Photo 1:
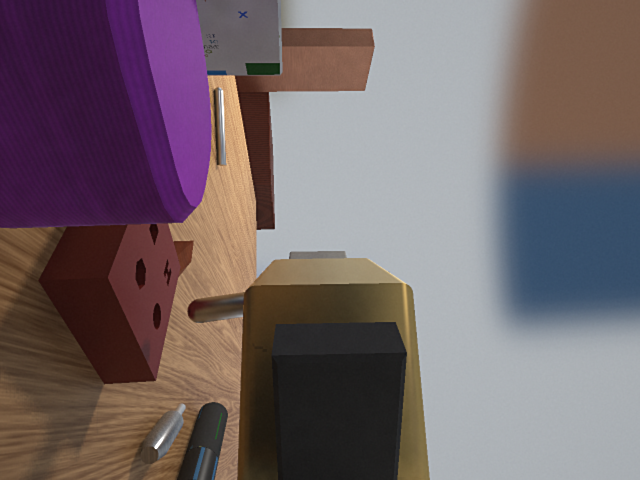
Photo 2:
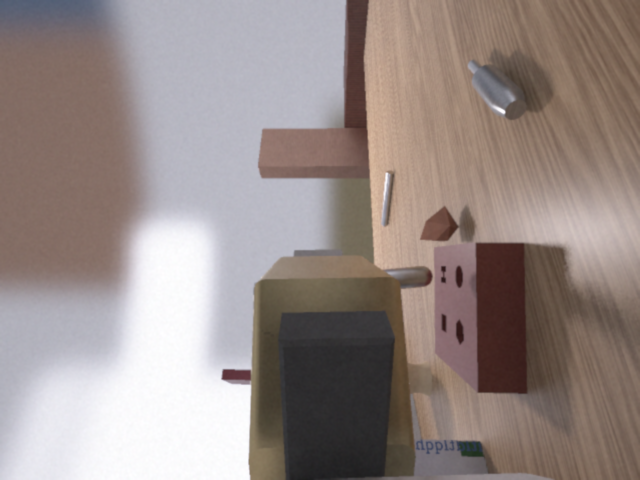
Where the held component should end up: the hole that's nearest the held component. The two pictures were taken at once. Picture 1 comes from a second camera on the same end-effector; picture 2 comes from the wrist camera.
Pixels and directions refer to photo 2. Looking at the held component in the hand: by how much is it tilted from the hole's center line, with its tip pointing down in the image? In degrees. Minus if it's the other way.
-6

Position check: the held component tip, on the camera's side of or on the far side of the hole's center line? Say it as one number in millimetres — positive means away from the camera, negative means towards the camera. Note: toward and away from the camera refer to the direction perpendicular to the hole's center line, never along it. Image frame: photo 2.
1.2

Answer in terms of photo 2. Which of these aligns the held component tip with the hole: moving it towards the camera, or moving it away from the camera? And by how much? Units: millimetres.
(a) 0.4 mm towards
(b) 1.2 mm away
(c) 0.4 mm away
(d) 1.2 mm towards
d
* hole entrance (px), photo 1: (157, 316)
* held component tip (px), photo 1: (188, 312)
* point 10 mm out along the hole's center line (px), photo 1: (188, 314)
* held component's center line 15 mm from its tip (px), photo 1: (233, 305)
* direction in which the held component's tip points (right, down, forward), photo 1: [-0.99, 0.14, -0.03]
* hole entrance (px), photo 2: (459, 276)
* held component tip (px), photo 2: (432, 275)
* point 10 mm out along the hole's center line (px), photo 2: (432, 276)
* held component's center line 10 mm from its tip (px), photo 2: (405, 277)
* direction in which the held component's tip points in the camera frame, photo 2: [0.99, -0.11, -0.06]
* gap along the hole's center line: 9.6 mm
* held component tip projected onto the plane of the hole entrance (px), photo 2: (457, 275)
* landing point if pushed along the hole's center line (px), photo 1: (158, 313)
